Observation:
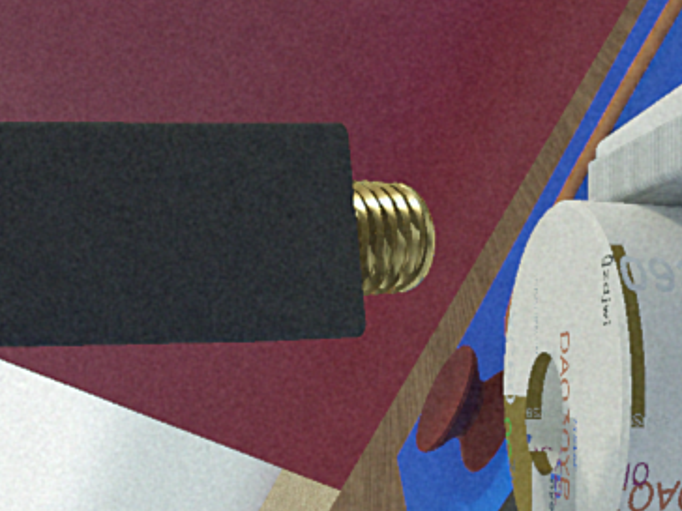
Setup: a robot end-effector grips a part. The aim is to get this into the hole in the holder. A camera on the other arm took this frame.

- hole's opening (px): (543, 413)
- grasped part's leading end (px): (400, 238)
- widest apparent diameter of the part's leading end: 101 px
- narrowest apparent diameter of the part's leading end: 65 px
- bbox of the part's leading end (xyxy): [369, 187, 434, 288]
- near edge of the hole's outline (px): (563, 419)
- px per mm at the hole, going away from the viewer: 2.2
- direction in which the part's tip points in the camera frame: [0.65, -0.12, 0.75]
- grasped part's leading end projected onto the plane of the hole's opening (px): (523, 244)
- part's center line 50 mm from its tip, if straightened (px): (11, 219)
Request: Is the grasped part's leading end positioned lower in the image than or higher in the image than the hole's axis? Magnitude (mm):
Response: higher, 24.5 mm
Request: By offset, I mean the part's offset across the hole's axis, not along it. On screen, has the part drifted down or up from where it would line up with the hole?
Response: Up
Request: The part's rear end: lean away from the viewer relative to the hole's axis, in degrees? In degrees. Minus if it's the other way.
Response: -30.3
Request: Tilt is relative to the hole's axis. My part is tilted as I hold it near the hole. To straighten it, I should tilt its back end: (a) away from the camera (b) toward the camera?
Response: a
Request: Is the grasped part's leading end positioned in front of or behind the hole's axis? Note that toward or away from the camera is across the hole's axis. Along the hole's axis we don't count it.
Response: behind
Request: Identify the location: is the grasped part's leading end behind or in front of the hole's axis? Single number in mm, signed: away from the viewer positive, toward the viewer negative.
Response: 11.5
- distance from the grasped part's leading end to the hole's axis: 27.1 mm
